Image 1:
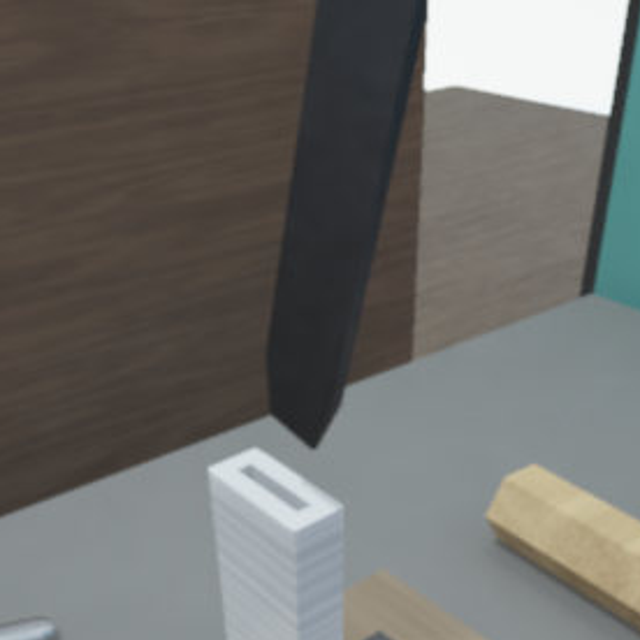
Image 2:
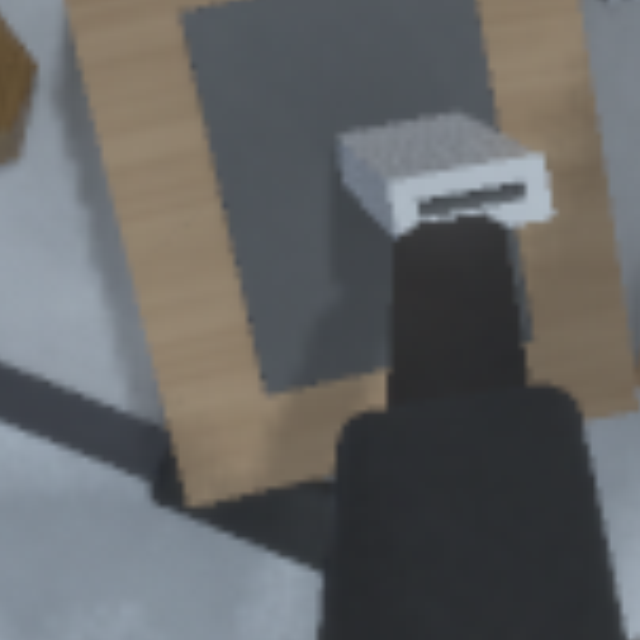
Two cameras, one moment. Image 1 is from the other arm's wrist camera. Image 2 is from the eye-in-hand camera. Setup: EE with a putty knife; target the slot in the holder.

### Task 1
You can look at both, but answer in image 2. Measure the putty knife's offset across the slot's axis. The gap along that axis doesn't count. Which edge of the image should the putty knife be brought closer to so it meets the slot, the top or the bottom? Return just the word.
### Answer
top
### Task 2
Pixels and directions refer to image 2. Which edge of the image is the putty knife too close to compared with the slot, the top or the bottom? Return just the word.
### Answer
bottom
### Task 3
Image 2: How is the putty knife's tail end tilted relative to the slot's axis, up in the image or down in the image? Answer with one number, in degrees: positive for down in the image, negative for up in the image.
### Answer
7
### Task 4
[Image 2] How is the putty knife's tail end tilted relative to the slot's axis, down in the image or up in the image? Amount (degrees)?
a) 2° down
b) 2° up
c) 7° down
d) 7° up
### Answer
c
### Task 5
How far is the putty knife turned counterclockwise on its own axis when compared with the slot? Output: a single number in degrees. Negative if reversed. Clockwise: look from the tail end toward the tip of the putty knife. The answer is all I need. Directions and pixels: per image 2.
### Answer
0
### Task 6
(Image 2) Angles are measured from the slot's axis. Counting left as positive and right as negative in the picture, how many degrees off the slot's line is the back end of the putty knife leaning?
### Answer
9°
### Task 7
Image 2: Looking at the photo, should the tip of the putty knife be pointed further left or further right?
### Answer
It should be pointed further left.
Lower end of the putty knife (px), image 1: (293, 431)
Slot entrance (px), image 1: (273, 487)
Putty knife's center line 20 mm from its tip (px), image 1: (318, 291)
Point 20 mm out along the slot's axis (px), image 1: (265, 357)
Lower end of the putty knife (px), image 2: (449, 221)
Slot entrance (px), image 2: (471, 199)
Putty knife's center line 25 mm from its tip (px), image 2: (453, 282)
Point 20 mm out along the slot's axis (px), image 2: (502, 223)
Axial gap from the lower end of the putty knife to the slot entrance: 11.2 mm
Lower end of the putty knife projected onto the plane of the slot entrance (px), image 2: (434, 208)
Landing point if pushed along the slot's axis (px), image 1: (296, 501)
